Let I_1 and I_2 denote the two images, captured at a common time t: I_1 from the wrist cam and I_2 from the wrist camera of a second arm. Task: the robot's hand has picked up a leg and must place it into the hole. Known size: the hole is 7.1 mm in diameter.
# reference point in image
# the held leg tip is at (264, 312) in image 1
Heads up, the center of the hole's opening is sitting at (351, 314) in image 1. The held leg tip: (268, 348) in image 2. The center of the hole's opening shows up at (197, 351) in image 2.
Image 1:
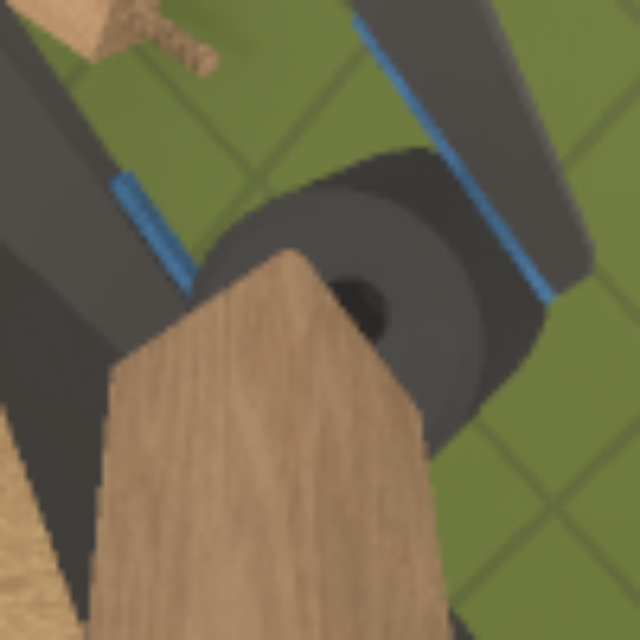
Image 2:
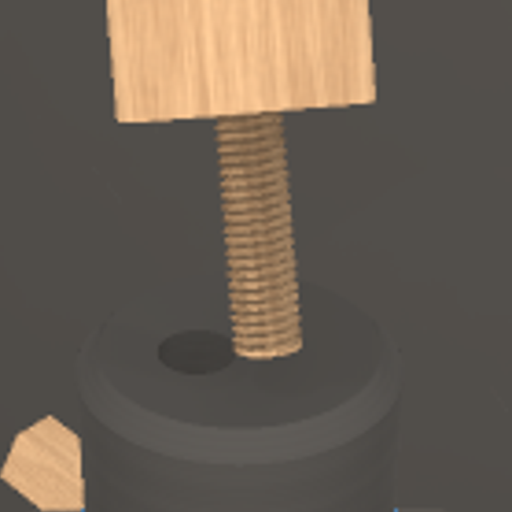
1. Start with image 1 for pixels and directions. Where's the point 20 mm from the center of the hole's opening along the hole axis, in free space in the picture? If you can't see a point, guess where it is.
(305, 345)
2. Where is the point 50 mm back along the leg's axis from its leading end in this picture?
(269, 530)
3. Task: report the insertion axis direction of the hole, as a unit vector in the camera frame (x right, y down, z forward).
[0.24, -0.16, 0.96]
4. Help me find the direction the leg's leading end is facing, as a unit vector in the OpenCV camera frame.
[-0.01, -0.36, 0.93]
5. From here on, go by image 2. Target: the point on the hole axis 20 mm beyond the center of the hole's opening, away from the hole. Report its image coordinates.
(194, 149)
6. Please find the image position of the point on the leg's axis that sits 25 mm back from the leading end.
(243, 56)
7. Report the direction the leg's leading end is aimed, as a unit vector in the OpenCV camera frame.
[0.09, 0.98, 0.17]
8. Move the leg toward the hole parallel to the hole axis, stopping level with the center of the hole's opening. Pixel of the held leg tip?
(267, 381)
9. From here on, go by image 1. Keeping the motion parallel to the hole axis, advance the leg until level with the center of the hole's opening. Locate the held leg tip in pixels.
(272, 308)
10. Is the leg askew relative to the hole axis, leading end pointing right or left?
left
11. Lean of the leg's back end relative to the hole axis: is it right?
yes
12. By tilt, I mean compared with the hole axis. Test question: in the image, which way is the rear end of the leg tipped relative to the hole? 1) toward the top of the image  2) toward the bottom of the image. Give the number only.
2
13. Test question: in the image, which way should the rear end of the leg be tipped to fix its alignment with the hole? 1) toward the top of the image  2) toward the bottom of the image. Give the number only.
1
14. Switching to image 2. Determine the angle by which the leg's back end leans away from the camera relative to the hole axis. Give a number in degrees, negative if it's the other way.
18
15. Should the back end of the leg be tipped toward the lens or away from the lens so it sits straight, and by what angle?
Toward the lens, 18°
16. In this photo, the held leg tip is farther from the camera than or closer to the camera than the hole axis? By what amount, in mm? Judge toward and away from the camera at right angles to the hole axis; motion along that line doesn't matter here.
closer, 4.6 mm
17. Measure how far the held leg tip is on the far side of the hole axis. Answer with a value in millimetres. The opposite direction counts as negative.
-4.6
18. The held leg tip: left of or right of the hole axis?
right
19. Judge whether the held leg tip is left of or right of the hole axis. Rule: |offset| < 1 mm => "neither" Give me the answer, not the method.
right
